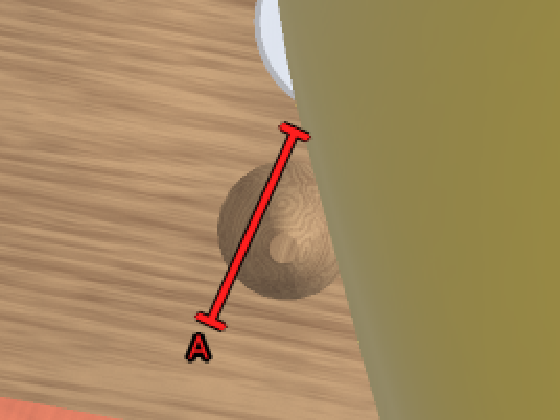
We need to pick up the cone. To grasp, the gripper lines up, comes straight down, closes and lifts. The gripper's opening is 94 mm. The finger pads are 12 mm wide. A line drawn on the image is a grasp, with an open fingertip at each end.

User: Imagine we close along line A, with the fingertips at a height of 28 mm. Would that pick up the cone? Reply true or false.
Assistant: false
